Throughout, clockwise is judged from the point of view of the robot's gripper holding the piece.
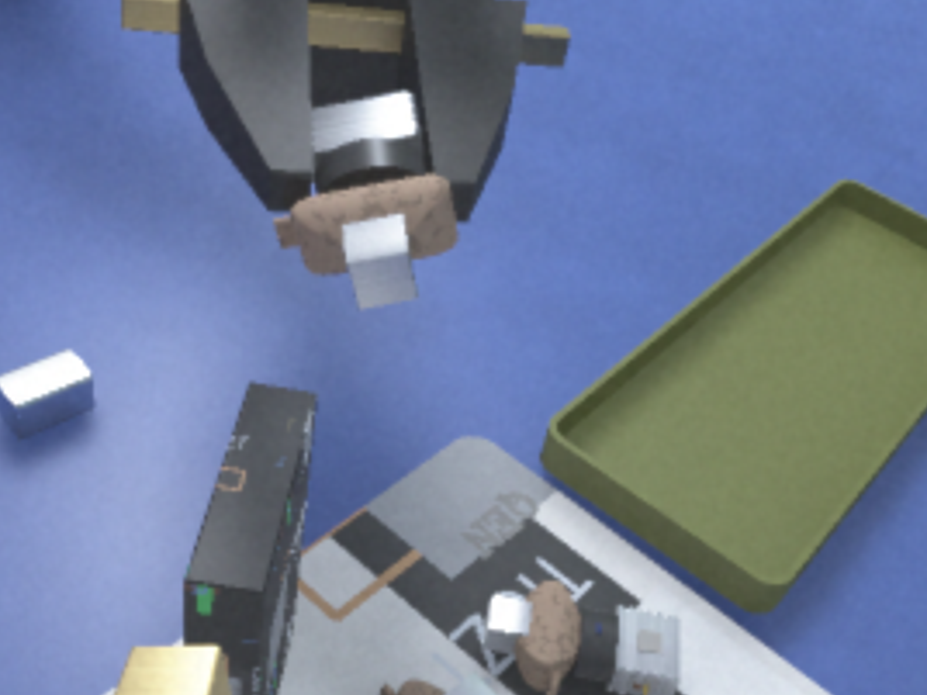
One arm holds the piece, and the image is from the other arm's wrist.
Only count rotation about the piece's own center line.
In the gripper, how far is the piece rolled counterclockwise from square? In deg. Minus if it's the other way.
-17

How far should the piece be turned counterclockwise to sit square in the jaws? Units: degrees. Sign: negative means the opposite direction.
+17
